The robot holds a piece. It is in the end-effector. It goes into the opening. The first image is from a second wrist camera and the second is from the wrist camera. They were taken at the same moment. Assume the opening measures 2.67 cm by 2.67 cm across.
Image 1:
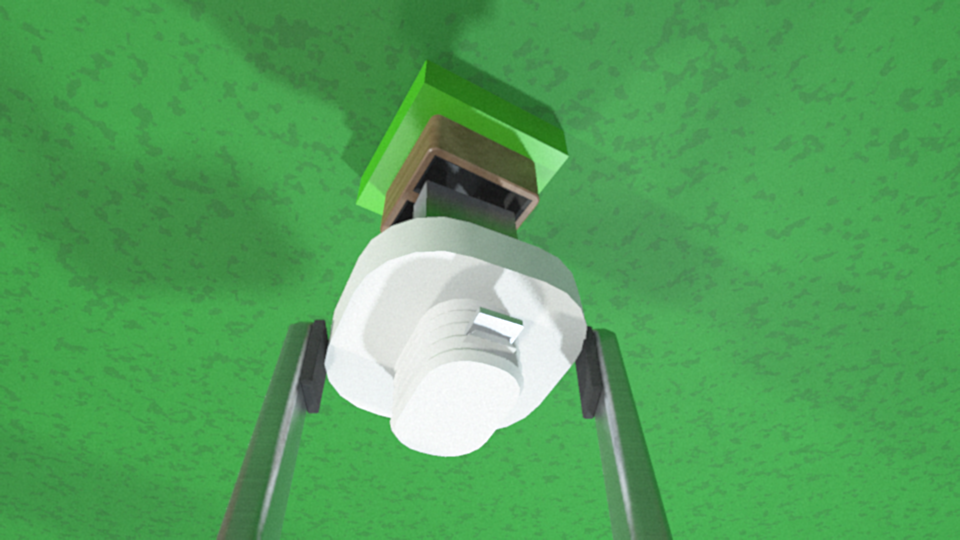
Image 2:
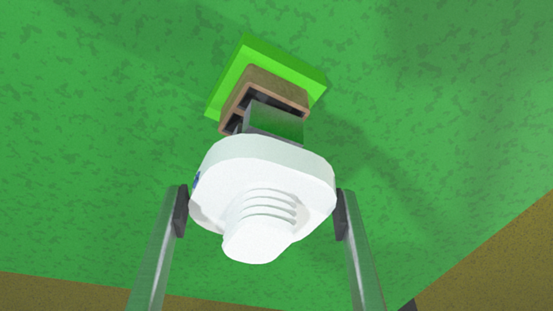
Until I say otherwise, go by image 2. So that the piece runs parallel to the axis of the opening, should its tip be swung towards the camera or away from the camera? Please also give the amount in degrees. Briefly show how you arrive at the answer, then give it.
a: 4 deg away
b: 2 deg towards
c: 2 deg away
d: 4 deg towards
Tip at (266, 126)
50 mm back along its center line: (259, 222)
If it were straight, that would be at (264, 216)
The difference has a component of 6.0 px away from the camera
At about 1.71 px/mm, that's 6.0 / 1.71 = 3.5 mm
Its tail end leans asin(3.5 / 50) = 4° that way, so its tip points towards the camera
Answer: a
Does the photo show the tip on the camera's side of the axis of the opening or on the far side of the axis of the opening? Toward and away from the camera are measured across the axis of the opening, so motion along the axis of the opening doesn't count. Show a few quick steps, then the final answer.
Image 2: tip at (266, 126), opening at (262, 122)
Image 1: tip at (451, 229), opening at (458, 216)
Let g be the gap along the axis, d the offset away from image 2's camera, and s the offset to the right in image 2
s ≈ 1.6 mm
In image 2 it looks 1.6 mm out along the axis: 0.63 g + 0.78 d - 0.01 s = 1.6
In image 1 it looks 3.5 mm out along the axis: 0.63 g - 0.78 d = 3.5
Solving: g = 4.1 mm, d = -1.2 mm
Answer: Camera's side
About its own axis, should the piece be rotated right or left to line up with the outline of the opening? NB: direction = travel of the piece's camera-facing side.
Right
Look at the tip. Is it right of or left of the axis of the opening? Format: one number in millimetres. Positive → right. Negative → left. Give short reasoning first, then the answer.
Tip at (266, 126), opening at (262, 122)
Gap along the axis ≈ 4.1 mm
Pushed straight in, it lands at (266, 120)
Its miss has a component of 3.5 px right
Scale that way ≈ 2.2 px/mm
Offset = 3.5 / 2.2 = 1.6 mm
Answer: 1.6
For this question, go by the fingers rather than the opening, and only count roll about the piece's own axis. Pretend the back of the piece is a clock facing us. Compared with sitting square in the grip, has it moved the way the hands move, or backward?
It has moved the way the hands move, 23°.
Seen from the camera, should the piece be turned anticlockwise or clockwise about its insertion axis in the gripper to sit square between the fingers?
Anticlockwise
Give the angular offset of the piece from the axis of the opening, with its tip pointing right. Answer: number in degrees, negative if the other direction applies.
2
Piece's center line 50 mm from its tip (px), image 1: (455, 376)
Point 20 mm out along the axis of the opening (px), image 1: (456, 268)
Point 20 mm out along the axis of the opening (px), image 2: (262, 152)
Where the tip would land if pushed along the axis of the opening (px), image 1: (452, 219)
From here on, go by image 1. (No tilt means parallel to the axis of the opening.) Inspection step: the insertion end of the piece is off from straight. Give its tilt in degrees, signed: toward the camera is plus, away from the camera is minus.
-4°
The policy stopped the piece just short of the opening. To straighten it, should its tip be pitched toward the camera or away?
Its tip should be pitched toward the camera.
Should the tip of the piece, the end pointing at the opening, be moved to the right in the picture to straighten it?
Yes
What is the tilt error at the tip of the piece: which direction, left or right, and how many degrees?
Left, 2°
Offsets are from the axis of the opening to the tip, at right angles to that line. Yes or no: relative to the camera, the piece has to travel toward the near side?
Yes
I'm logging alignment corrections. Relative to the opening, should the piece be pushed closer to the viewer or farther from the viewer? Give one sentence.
It should be pushed closer to the viewer.
